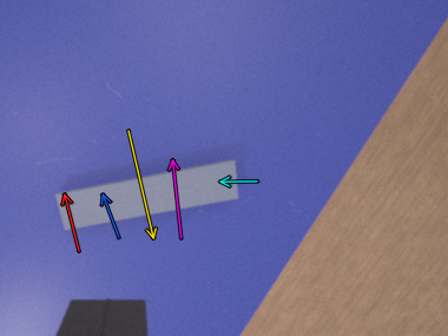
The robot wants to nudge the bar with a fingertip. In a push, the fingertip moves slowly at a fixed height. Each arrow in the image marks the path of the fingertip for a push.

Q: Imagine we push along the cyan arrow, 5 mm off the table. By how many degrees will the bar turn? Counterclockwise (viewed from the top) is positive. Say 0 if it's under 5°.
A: 0
